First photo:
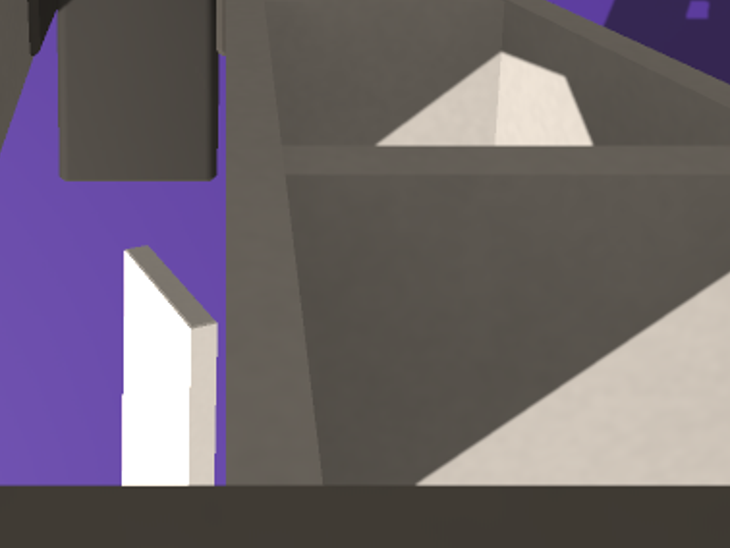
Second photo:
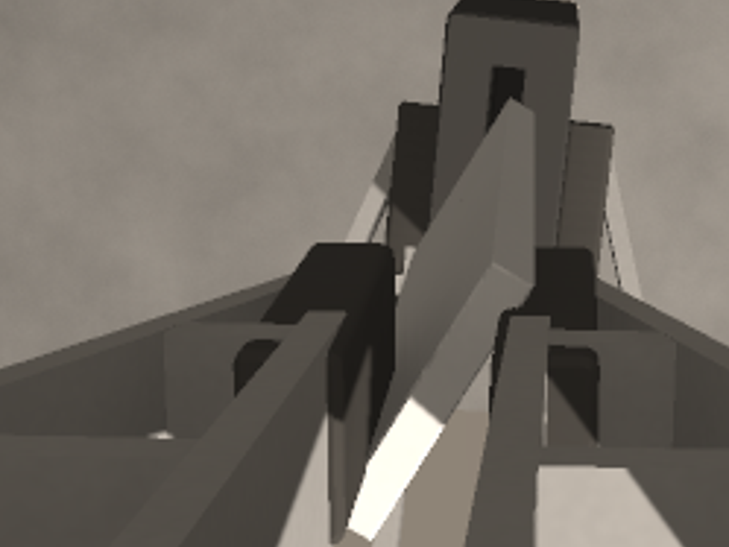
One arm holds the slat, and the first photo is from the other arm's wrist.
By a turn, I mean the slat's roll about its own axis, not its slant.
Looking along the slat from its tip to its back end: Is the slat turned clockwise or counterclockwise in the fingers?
Counterclockwise

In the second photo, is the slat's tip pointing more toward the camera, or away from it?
Away

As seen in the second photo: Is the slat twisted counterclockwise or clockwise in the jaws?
Clockwise

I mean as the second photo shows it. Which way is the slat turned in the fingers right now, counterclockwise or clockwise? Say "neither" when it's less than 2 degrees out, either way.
Clockwise
